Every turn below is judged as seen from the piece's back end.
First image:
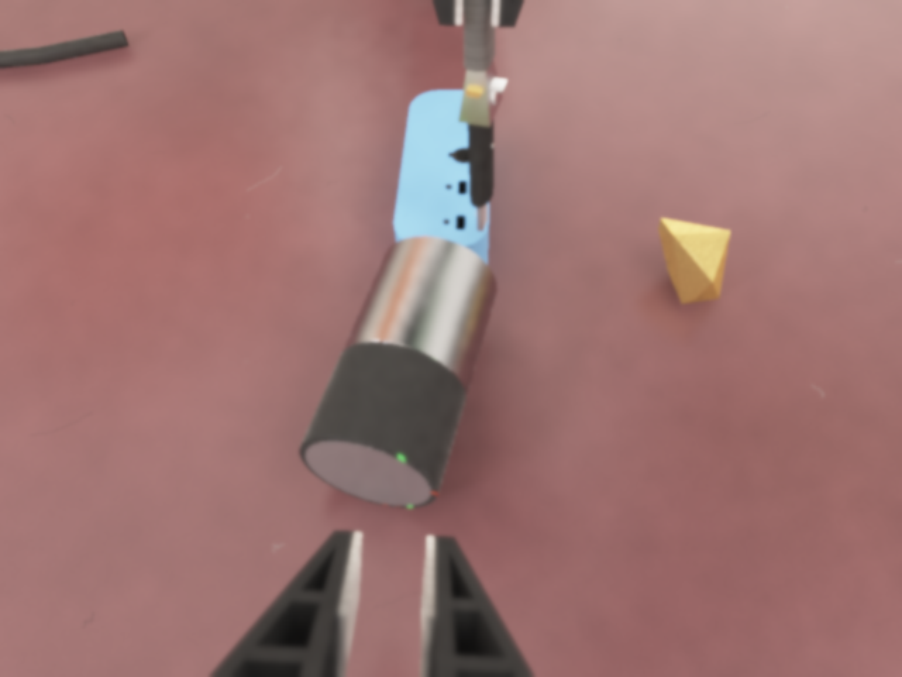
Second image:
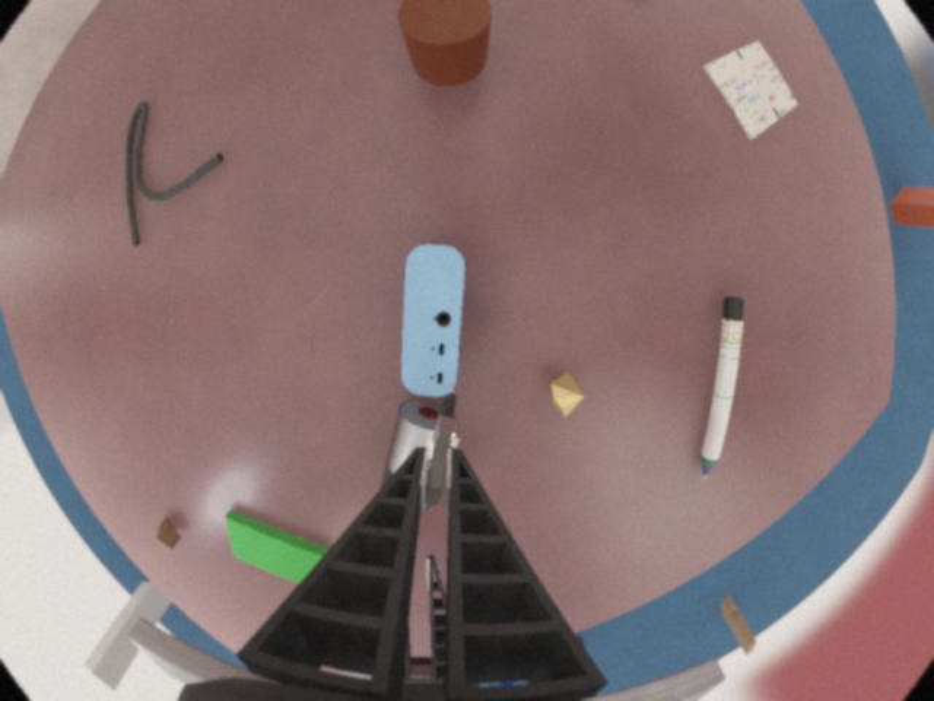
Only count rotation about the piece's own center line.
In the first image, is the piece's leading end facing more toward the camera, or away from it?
away
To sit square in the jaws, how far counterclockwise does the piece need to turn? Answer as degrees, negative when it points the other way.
14.6
